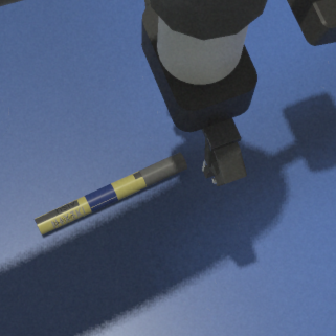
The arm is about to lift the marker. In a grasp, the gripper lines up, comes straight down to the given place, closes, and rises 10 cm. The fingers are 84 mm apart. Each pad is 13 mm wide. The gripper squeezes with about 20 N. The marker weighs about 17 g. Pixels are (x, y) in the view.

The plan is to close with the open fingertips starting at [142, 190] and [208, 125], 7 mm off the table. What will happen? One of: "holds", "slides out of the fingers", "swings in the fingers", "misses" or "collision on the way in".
collision on the way in
